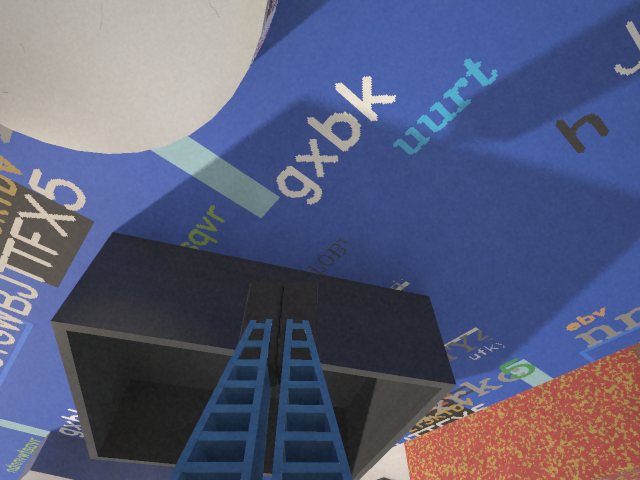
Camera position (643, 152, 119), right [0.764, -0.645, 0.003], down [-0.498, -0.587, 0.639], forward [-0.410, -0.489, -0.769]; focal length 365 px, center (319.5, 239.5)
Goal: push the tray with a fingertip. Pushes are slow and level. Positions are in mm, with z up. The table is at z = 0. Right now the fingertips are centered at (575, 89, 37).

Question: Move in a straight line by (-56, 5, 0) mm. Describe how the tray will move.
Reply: It slides, and turns counterclockwise by about 20° (seen from above).

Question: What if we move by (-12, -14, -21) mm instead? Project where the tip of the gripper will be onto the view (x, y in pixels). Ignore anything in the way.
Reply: (290, 286)

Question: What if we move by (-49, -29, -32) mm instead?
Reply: (258, 318)
